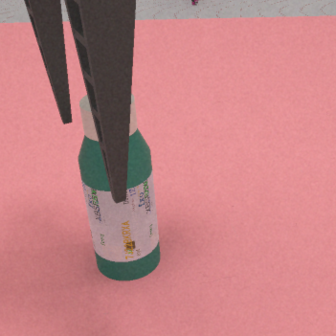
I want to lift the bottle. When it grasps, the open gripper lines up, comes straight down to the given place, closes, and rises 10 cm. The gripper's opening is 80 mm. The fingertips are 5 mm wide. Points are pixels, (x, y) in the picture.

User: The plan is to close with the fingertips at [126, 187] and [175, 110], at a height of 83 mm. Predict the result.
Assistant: The fingers miss it, and close on air.
